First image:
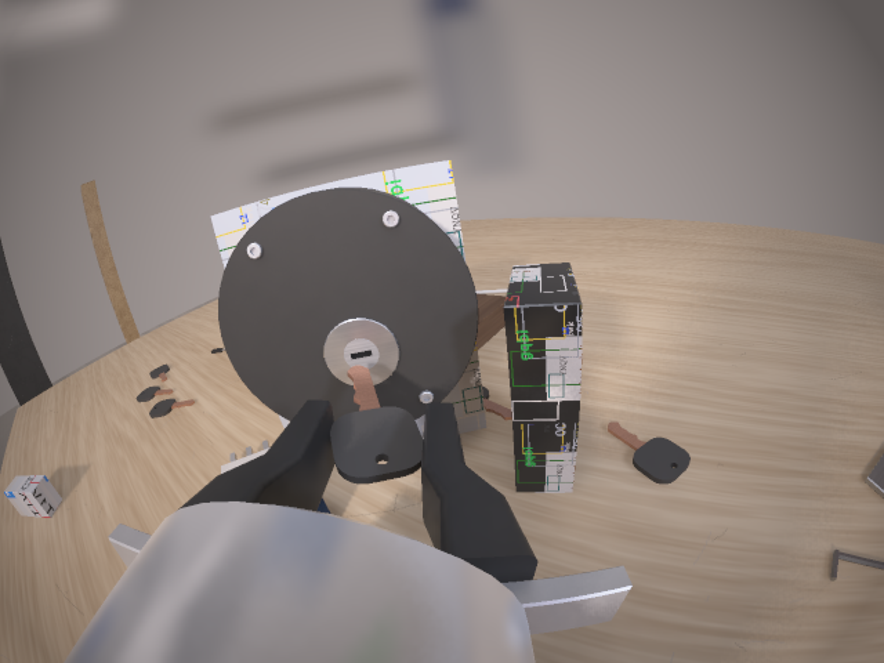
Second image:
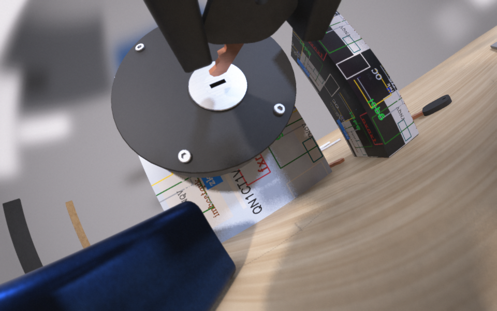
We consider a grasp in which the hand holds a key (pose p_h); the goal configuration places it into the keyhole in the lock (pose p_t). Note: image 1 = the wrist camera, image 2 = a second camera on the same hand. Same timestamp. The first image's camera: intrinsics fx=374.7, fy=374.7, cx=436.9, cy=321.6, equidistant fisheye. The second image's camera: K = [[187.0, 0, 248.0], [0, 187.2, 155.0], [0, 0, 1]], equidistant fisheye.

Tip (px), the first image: x=356, y=367
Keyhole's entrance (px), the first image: x=361, y=354
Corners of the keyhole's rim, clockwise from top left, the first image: x=350, y=353, x=371, y=349, x=372, y=355, x=351, y=359
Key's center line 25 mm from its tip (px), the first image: x=367, y=411
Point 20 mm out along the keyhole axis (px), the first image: x=358, y=379
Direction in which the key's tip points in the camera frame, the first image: [-0.32, -0.48, 0.82]
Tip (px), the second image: x=215, y=74
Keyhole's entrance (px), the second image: x=217, y=83
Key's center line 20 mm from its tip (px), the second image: x=228, y=49
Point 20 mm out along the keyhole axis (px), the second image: x=219, y=59
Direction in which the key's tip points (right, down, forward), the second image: [-0.39, 0.11, 0.92]
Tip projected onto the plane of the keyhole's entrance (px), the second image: x=215, y=85
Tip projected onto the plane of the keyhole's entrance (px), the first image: x=357, y=356
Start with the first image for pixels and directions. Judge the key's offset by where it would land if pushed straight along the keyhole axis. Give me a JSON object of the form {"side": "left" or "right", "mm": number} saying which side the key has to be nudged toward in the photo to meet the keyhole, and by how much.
{"side": "right", "mm": 1}
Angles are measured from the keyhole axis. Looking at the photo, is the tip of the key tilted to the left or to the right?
To the left.
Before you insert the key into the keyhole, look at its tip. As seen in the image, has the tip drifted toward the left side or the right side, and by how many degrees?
The left side, 13 degrees
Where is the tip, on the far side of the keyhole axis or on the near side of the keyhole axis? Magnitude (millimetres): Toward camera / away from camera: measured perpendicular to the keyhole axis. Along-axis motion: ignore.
1 mm to the far side
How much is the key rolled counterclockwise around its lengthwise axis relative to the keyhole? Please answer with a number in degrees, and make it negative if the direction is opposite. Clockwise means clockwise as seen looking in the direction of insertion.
-9
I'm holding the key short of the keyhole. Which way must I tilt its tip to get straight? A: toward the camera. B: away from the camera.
B
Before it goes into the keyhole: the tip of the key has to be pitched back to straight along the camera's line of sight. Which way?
Away from the lens
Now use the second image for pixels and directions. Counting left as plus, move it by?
-1 mm
